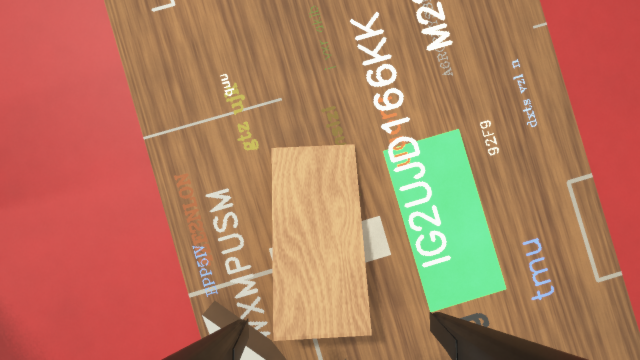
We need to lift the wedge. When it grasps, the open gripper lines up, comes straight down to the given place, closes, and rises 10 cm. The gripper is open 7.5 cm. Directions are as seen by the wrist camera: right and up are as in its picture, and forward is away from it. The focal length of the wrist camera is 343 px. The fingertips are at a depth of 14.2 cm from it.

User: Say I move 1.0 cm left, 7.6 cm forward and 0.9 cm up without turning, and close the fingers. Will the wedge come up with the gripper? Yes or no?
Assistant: Yes

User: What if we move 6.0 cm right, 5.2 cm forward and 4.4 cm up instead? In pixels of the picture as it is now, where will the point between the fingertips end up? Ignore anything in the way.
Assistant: (440, 207)

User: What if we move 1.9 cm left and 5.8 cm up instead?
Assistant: (293, 184)

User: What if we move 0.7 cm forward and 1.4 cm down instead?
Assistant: (338, 349)
